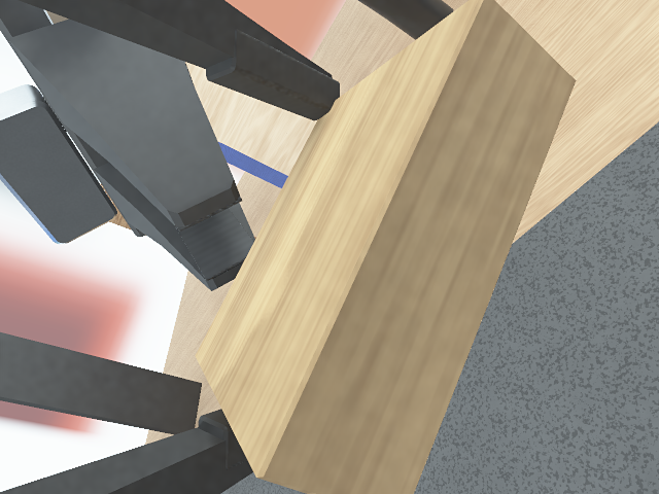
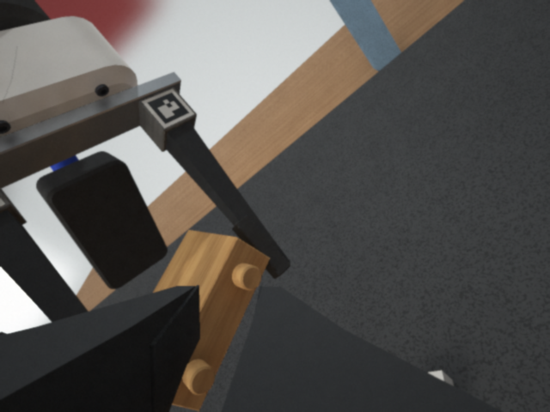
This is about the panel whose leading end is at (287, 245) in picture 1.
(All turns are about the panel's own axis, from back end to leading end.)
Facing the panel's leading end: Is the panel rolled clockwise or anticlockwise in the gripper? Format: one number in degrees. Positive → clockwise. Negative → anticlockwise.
-26.6

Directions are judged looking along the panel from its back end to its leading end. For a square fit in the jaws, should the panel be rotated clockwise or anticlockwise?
Anticlockwise

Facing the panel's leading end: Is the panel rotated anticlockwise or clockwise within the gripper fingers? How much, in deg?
26.6° anticlockwise
